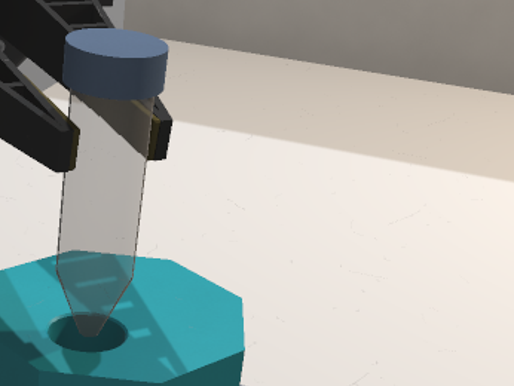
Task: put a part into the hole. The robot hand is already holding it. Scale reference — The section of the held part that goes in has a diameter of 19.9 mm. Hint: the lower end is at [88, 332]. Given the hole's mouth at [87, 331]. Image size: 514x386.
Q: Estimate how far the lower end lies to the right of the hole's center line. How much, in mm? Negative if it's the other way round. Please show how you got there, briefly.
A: Lower end at [88, 332], hole at [87, 331]
Gap along the axis ≈ 0.2 mm
Pushed straight in, it lands at [88, 333]
Its miss has a component of 1.7 px right
Scale that way ≈ 3.81 px/mm
Offset = 1.7 / 3.81 = 0.4 mm
=> 0.4
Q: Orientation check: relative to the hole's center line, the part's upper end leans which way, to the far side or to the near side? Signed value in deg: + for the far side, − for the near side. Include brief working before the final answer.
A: If it were straight, the part would be seen about 61° from end-on
It's seen about 59° from end-on
Its upper end leans 61 - 59 = 2° to the near side, so its lower end points to the far side
=> -2
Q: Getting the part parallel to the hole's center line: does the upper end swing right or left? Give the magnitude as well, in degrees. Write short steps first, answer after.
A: Lower end at [88, 332]
50 mm back along its center line: [106, 154]
If it were straight, that would be at [101, 152]
The difference has a component of 4.6 px right
At about 4.14 px/mm, that's 4.6 / 4.14 = 1.1 mm
Its upper end leans asin(1.1 / 50) = 1° that way, so its lower end points left
=> 1 degree left
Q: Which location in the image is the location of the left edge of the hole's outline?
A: [47, 328]
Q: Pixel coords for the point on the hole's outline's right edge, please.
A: [126, 334]
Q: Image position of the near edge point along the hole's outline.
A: [85, 350]
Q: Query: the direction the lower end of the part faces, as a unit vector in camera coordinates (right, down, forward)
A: [-0.09, 0.88, 0.46]
